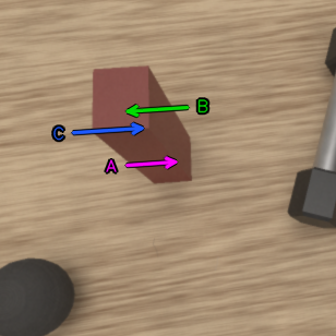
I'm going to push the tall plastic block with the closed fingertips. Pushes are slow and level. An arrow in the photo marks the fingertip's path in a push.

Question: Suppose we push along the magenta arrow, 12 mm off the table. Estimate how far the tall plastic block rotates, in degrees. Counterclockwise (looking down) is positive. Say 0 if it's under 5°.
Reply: 55
